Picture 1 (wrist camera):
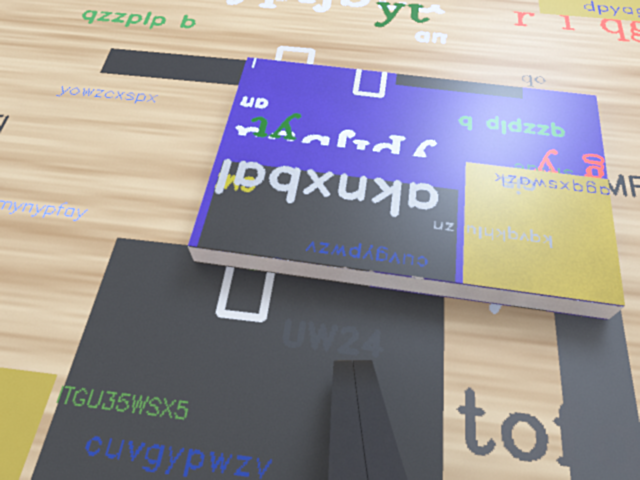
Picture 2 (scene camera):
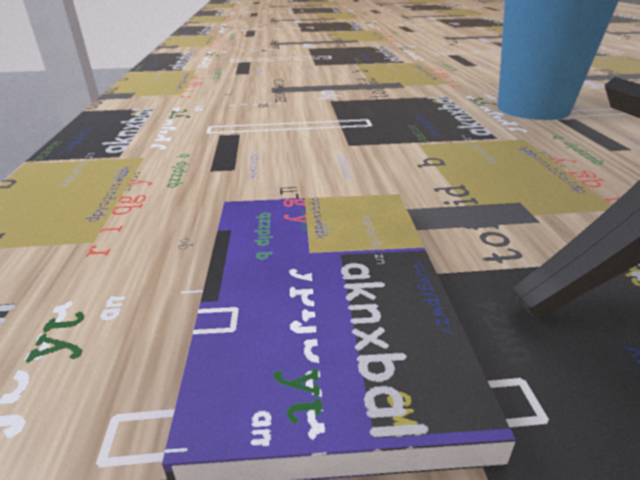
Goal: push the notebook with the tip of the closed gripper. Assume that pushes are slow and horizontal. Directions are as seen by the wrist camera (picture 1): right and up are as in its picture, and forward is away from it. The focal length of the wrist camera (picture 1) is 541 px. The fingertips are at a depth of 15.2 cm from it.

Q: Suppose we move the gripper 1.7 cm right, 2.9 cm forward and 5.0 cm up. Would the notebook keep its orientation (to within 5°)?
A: Yes

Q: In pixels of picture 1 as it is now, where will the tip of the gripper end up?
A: (396, 200)

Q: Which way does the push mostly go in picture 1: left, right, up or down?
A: up

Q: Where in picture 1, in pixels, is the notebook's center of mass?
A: (407, 173)

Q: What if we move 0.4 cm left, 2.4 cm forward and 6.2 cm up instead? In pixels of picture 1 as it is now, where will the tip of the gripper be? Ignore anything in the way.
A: (334, 161)
